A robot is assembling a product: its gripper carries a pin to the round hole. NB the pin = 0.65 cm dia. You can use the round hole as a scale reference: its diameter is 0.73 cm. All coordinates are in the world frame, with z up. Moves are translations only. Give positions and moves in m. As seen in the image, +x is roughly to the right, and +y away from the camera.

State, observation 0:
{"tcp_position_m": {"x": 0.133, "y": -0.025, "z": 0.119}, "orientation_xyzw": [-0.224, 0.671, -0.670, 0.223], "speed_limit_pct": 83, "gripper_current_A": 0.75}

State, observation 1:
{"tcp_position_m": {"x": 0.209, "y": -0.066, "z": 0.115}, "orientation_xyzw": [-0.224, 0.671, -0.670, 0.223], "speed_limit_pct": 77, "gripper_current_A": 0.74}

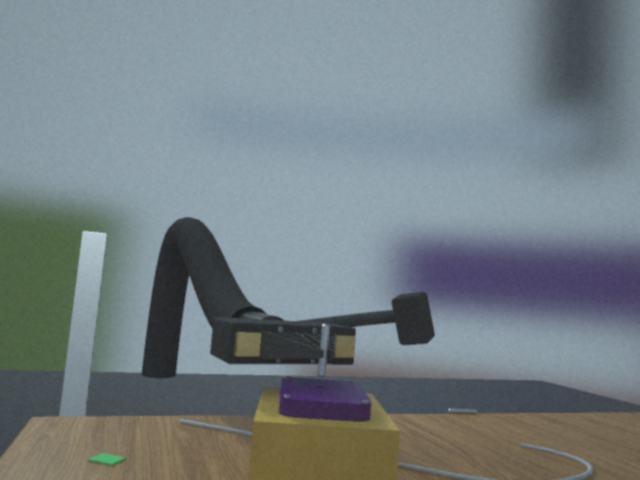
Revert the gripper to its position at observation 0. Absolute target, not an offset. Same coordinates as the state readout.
{"x": 0.133, "y": -0.025, "z": 0.119}

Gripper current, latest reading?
0.74 A
